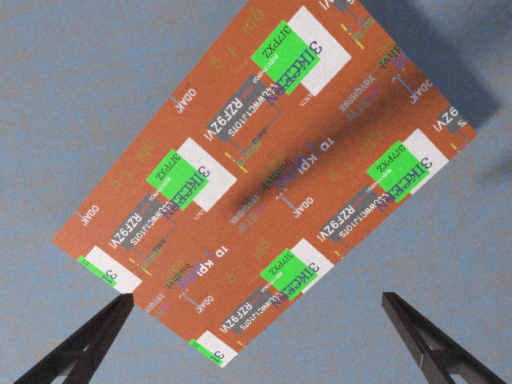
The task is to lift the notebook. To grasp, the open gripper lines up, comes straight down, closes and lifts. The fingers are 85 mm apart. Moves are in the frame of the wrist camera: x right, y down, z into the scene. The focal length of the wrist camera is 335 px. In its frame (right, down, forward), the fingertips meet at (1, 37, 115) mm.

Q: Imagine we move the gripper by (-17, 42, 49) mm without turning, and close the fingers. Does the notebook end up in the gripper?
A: No.

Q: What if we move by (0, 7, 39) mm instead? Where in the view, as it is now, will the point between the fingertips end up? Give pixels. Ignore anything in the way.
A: (257, 287)

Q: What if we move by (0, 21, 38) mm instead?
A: (257, 318)
